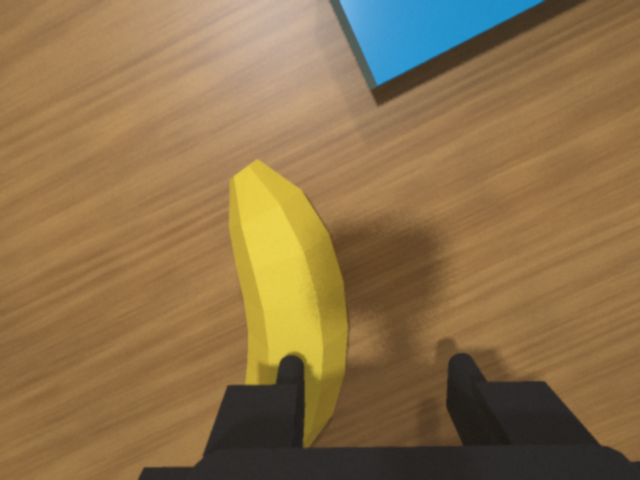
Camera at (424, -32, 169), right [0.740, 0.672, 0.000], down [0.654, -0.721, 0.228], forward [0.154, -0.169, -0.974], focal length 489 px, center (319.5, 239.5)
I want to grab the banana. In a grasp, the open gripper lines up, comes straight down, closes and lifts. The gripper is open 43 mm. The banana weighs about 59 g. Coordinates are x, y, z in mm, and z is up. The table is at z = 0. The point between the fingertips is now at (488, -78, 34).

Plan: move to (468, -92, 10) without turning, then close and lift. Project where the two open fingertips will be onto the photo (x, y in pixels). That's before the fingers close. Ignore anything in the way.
(236, 341) and (359, 340)

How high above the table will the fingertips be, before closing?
10 mm

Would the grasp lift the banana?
Yes.

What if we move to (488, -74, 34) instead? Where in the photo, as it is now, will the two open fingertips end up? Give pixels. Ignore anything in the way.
(312, 377) and (453, 375)
